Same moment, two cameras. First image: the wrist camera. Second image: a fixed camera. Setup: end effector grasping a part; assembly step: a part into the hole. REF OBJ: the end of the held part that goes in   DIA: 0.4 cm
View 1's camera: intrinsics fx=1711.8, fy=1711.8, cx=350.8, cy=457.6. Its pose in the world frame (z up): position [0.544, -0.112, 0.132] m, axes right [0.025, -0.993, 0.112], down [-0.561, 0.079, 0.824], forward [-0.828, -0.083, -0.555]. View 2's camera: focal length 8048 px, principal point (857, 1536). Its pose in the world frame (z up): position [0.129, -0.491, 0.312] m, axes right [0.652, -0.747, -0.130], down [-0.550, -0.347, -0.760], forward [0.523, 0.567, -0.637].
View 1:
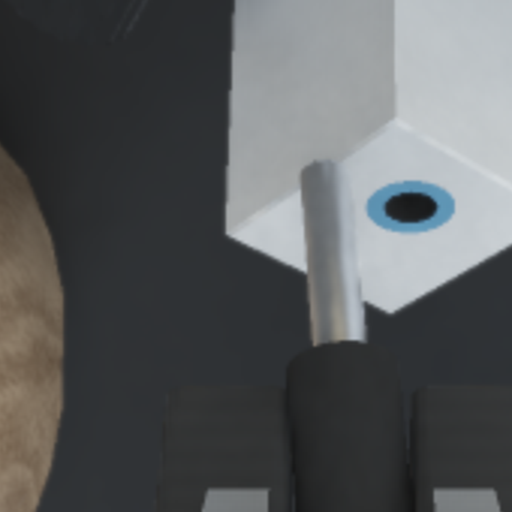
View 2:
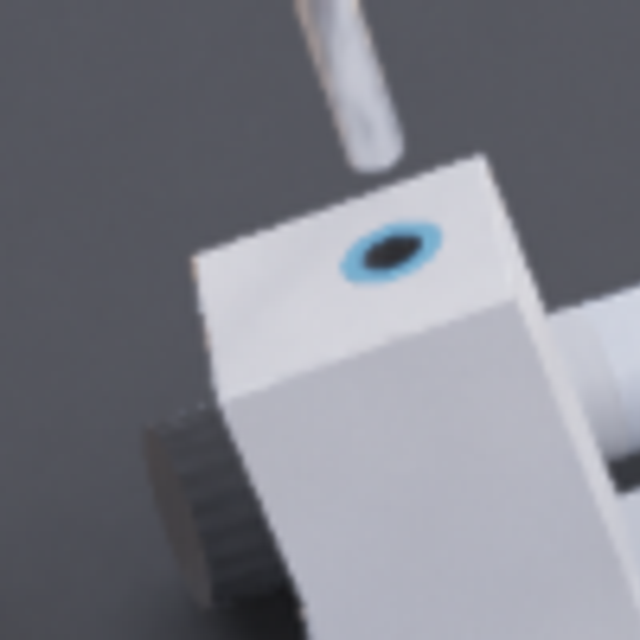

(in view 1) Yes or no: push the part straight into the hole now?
No. Tilt the part's tail end 5° left, pivoting on its tip. Move the part 6.9 mm right and 7.3 mm farther from the camera. Then slide it straight in.
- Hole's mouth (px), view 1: (410, 207)
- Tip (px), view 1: (324, 169)
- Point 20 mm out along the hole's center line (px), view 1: (414, 422)
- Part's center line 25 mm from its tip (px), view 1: (349, 454)
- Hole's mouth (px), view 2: (391, 252)
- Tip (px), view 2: (378, 158)
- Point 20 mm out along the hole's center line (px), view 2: (291, 3)
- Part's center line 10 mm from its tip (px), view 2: (338, 38)
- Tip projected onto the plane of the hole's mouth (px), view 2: (385, 176)
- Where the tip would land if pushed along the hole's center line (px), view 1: (324, 154)

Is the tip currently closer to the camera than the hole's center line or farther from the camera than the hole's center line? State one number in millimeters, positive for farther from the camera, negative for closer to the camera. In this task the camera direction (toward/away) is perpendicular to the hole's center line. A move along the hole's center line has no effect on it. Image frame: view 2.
9.9

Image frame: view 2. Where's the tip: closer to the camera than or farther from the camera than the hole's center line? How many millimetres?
Farther, 9.9 mm
